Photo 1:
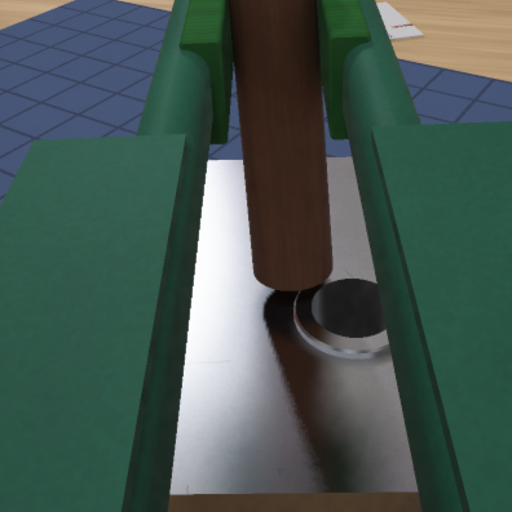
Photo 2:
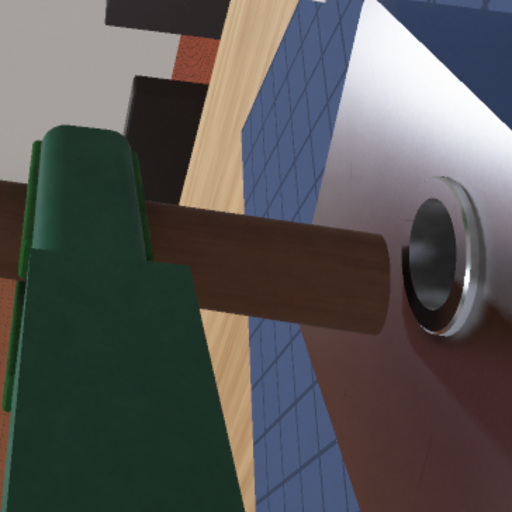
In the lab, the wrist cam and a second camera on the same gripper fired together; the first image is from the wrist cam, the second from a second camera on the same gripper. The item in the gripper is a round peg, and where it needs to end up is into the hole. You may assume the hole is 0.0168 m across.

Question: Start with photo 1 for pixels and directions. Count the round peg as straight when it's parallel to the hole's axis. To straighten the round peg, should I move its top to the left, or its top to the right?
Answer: Top to the right
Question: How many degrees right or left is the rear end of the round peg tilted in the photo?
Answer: 2° left.
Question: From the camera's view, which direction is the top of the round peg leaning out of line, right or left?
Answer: Left
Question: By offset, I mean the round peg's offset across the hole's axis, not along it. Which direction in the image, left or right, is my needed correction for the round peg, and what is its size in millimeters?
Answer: Right, 12 mm
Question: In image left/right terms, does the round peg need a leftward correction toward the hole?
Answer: No
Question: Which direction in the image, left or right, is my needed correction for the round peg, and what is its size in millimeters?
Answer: Right, 12 mm
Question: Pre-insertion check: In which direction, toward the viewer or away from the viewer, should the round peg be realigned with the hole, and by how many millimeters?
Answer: Toward the viewer, 7 mm
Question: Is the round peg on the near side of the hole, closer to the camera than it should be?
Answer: No
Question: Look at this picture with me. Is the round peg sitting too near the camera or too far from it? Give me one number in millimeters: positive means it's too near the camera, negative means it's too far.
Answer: -7 mm
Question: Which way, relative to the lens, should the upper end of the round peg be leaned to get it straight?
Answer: Toward the lens
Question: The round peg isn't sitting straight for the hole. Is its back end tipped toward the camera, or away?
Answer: Away
